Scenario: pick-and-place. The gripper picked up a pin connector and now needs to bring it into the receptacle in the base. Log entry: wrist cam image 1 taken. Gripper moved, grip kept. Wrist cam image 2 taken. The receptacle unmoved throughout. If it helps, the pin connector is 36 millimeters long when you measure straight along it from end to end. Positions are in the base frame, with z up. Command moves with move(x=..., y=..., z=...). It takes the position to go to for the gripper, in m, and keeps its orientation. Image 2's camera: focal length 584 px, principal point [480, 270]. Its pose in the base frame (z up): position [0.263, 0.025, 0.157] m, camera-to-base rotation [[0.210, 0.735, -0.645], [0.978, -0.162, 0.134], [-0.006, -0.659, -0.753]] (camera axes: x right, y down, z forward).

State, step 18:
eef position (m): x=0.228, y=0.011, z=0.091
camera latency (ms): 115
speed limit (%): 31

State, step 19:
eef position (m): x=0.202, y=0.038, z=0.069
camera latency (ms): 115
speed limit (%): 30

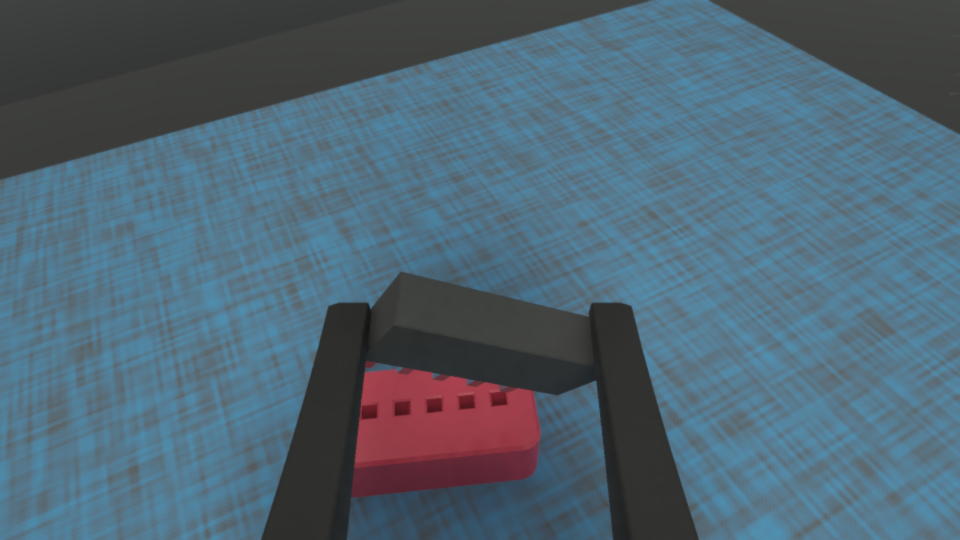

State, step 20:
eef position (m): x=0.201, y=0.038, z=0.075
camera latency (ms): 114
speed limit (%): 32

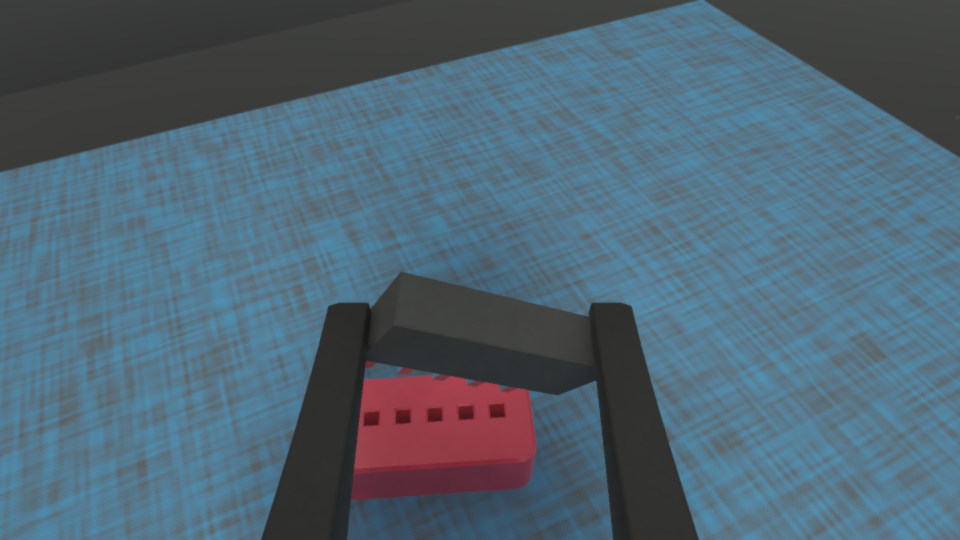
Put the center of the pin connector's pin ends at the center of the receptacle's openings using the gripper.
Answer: move(x=0.197, y=0.036, z=0.049)
